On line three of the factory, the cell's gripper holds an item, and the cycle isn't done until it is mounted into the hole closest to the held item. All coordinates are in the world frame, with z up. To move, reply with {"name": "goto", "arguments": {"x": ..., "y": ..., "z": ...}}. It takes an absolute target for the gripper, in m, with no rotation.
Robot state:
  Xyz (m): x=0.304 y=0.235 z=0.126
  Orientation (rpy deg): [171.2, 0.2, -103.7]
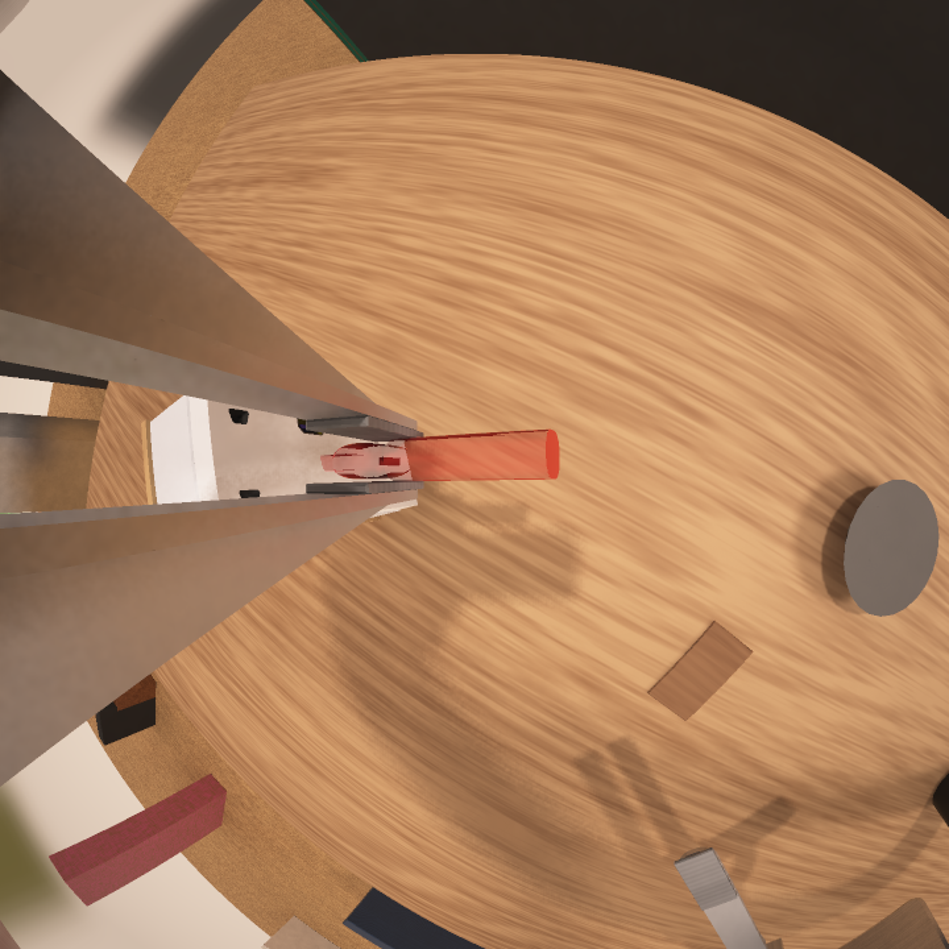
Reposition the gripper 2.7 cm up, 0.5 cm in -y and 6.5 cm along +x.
{"name": "goto", "arguments": {"x": 0.369, "y": 0.230, "z": 0.153}}
